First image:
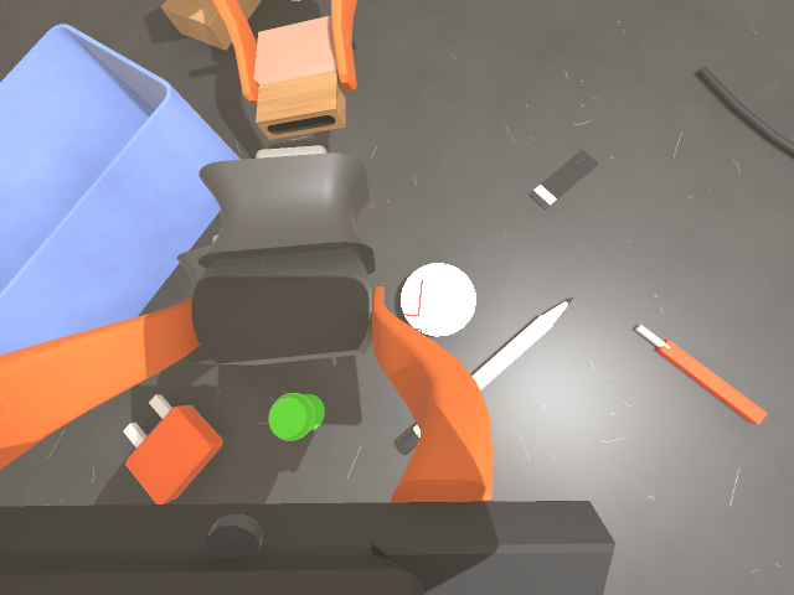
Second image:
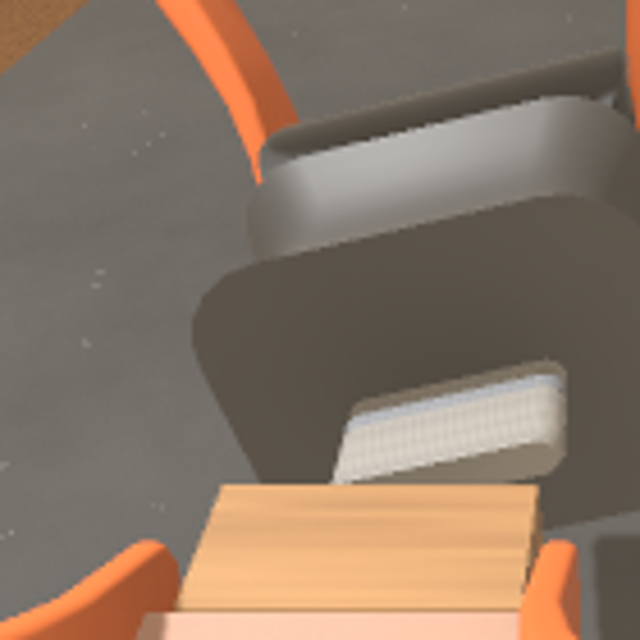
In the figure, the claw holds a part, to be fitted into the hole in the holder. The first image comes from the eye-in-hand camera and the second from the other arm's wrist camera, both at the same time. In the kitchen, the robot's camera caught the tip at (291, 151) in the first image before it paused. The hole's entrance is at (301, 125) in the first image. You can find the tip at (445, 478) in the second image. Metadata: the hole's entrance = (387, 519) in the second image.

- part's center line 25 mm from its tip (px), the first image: (294, 211)
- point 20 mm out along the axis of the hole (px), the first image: (298, 170)
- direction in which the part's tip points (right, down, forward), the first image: [-0.10, -0.97, 0.21]
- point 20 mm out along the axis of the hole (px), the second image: (417, 404)
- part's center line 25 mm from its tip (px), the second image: (464, 361)
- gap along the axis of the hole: 9.3 mm
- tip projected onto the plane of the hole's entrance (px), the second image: (433, 535)
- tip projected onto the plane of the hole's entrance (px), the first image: (292, 130)

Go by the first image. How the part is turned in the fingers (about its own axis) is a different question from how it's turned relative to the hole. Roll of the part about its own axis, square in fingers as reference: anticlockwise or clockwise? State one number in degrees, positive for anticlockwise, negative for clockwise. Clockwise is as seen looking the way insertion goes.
0

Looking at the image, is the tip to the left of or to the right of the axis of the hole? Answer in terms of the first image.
left

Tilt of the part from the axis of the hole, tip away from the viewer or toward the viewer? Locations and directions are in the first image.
toward

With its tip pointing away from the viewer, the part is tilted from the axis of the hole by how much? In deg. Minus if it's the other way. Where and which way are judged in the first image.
-2

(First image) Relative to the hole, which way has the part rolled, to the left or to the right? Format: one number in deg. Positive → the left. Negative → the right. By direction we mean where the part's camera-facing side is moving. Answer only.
-12

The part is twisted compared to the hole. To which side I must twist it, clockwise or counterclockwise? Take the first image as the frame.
Counterclockwise

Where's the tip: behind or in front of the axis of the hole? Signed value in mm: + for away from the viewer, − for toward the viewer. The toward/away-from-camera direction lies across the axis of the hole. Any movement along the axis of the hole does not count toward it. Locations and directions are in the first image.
4.1

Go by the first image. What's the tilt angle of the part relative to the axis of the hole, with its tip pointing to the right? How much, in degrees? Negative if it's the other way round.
-5
